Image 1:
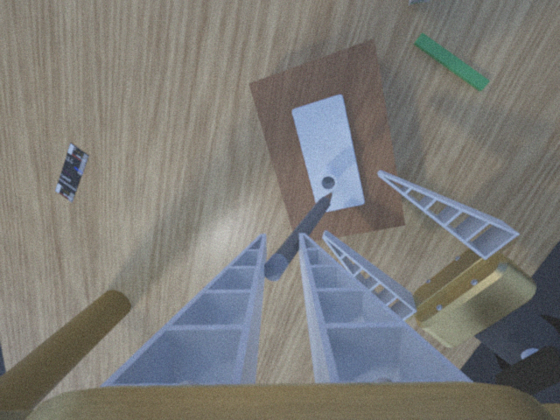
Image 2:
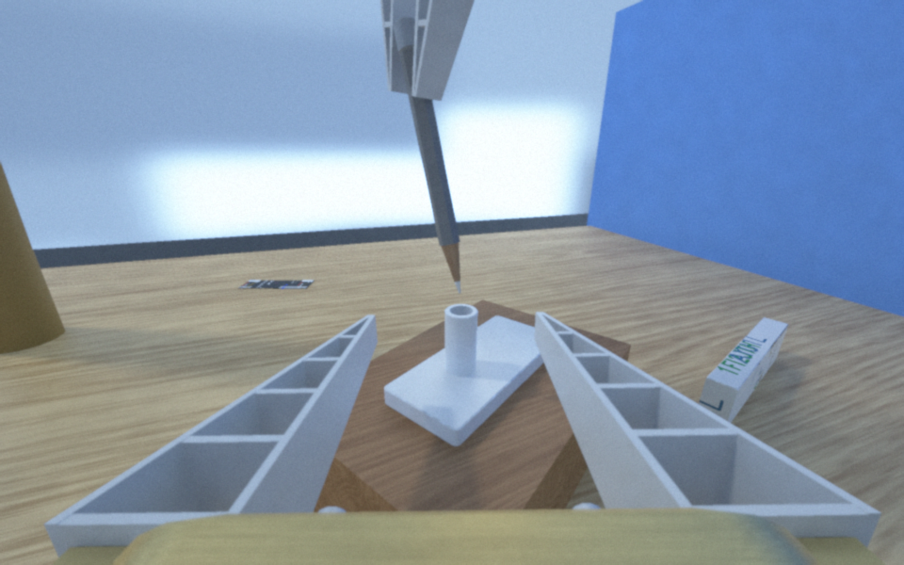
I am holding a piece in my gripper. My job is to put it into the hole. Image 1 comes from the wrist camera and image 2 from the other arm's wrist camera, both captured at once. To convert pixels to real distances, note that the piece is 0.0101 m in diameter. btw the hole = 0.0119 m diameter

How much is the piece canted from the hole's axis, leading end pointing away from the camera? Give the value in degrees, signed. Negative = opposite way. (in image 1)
-5

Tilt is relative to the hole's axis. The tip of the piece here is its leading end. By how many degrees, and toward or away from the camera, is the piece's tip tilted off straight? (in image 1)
5 degrees, toward the camera.

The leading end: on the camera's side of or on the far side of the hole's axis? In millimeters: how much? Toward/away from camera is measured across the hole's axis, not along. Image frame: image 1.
4.3 mm to the far side

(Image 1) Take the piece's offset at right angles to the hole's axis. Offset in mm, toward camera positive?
-4.3 mm

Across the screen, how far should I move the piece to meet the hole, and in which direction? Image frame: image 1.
4.4 mm to the left

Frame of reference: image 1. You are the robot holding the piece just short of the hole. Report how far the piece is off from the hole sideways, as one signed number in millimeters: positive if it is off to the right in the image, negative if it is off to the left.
+4.4 mm

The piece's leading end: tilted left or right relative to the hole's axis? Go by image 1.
right
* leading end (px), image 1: (332, 191)
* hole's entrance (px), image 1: (328, 182)
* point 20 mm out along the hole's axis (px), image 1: (327, 189)
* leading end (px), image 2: (459, 293)
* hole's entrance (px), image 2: (461, 310)
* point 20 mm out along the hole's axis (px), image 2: (461, 273)
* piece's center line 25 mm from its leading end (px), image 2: (449, 242)
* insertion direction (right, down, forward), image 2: [0.00, 0.94, 0.35]
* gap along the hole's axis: 11.9 mm
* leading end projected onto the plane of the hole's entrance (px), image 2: (459, 315)
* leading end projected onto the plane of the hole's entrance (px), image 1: (332, 187)

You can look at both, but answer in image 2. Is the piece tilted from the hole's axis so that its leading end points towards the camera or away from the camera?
towards

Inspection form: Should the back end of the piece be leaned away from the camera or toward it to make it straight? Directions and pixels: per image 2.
The back end should be leaned 8° toward the camera.
